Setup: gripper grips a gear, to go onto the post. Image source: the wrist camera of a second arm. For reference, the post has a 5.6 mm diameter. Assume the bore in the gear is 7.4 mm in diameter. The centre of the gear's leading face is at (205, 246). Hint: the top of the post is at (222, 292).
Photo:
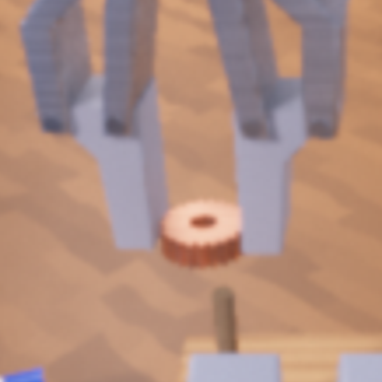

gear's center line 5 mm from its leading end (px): (204, 229)
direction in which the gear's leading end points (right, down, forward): [0.06, 0.90, 0.43]
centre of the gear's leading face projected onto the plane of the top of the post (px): (208, 286)
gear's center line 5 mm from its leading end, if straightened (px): (203, 229)

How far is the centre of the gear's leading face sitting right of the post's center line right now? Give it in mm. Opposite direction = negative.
-3

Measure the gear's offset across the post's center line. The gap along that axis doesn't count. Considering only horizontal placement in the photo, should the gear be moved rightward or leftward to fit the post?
It should be moved rightward.
